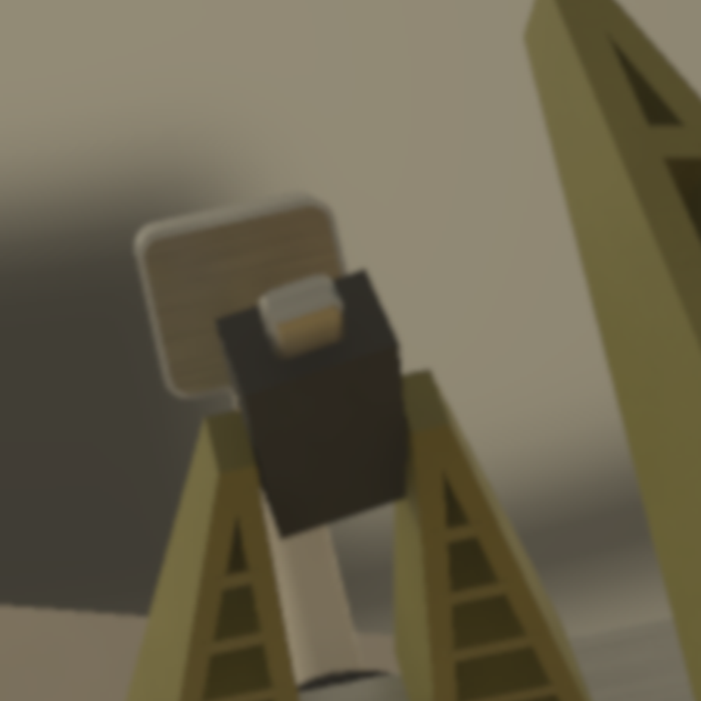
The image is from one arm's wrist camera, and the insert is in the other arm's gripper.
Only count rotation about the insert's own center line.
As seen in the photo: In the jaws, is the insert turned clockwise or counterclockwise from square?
Counterclockwise
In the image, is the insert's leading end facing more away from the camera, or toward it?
Toward
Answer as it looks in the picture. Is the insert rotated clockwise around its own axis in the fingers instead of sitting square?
No
